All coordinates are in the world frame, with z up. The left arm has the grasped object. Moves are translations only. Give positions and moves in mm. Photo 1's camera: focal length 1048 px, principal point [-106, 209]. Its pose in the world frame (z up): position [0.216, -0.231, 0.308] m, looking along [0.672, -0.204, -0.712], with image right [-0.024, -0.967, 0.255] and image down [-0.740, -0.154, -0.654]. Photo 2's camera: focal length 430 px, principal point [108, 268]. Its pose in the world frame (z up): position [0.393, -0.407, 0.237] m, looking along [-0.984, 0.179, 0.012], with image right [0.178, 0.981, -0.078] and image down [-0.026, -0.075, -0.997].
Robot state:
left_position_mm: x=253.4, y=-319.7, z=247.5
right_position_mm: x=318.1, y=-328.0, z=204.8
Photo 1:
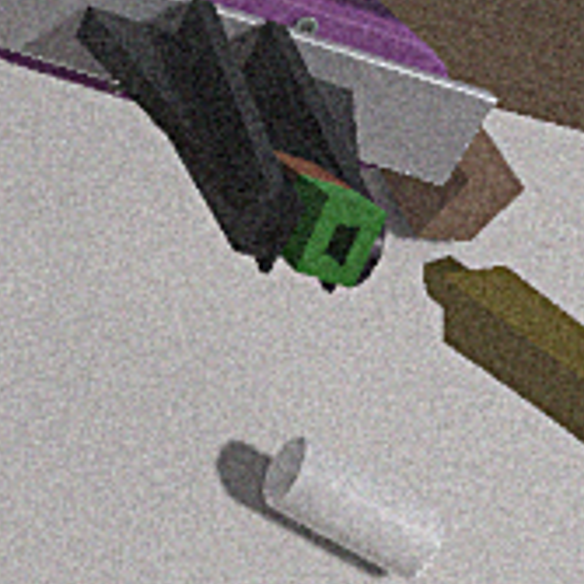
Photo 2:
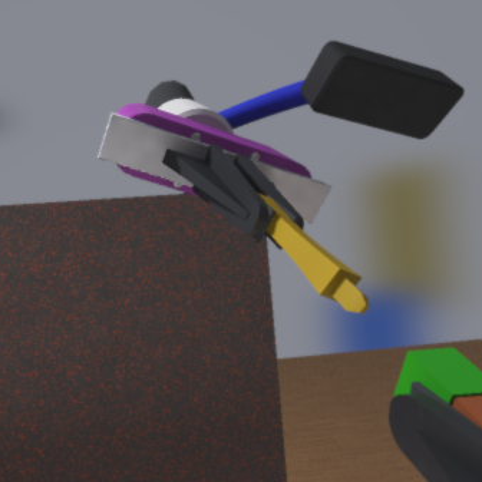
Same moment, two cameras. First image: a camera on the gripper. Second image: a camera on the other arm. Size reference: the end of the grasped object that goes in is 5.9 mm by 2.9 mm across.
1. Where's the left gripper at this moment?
x=253.4, y=-319.7, z=247.5
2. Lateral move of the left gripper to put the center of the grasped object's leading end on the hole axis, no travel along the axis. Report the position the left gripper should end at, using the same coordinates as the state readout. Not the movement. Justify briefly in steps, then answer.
Now at x=253.4, y=-319.7, z=247.5
Move by x=-1.3, y=2.7, z=-3.2
x: 253.4 - 1.3 = 252.1
y: -319.7 + 2.7 = -317.0
z: 247.5 - 3.2 = 244.3
=> x=252.1, y=-317.0, z=244.3
